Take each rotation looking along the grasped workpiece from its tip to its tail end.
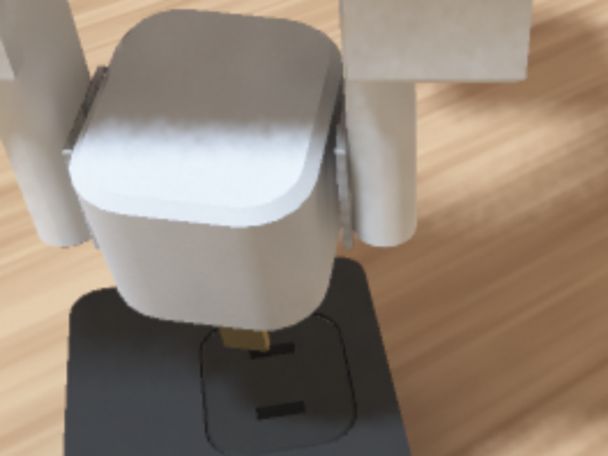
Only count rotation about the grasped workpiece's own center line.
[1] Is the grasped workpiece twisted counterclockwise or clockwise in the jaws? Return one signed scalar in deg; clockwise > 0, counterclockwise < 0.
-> -7.1
